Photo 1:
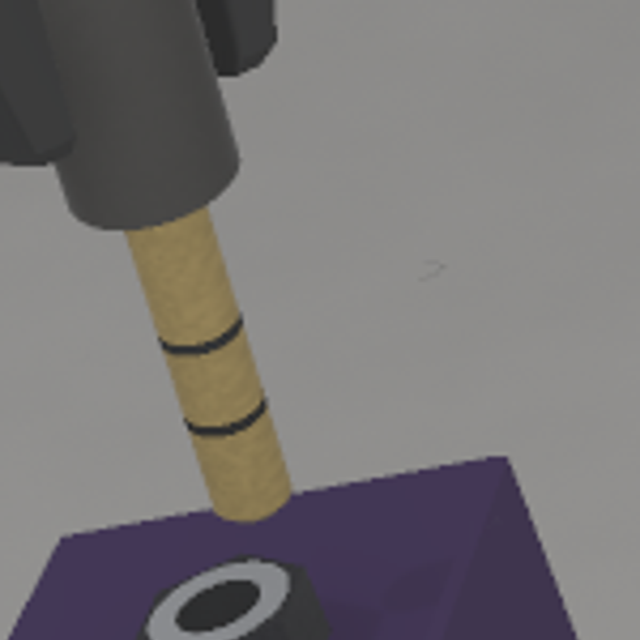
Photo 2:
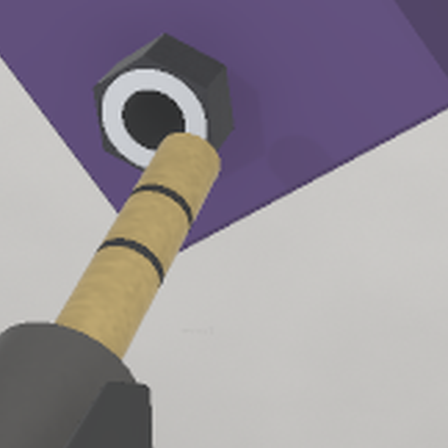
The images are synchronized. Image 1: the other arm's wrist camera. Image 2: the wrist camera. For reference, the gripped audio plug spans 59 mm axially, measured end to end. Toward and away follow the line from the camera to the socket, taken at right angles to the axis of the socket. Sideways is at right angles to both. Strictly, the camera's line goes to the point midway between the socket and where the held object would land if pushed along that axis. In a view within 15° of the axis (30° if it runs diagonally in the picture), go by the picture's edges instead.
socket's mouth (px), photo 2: [153, 120]
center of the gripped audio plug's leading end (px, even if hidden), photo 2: [192, 152]
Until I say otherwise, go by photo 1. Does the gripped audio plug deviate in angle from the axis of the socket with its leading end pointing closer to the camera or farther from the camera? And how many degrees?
farther, 9°
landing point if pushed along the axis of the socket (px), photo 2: [211, 129]
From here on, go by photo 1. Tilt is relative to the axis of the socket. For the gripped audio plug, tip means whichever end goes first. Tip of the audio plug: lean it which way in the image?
Right
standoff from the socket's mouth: 5.4 mm
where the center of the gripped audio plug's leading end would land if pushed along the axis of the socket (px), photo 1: [279, 561]
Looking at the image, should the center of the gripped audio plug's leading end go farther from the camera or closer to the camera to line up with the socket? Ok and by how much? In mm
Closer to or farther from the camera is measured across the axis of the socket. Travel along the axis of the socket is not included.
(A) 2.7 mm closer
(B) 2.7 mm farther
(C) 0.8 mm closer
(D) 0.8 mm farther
A
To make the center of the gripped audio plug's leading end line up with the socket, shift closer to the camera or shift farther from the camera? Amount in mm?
closer, 2.7 mm
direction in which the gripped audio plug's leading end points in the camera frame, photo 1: [0.23, 0.74, 0.63]
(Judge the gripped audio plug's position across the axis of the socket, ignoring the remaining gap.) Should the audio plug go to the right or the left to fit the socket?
It should go to the left.
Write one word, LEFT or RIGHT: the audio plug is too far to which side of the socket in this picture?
RIGHT
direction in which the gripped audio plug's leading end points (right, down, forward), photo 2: [0.26, -0.49, 0.83]
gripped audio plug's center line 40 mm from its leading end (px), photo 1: [116, 59]
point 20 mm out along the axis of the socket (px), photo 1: [122, 387]
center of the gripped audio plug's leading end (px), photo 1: [254, 504]
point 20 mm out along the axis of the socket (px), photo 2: [69, 216]
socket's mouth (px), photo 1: [218, 606]
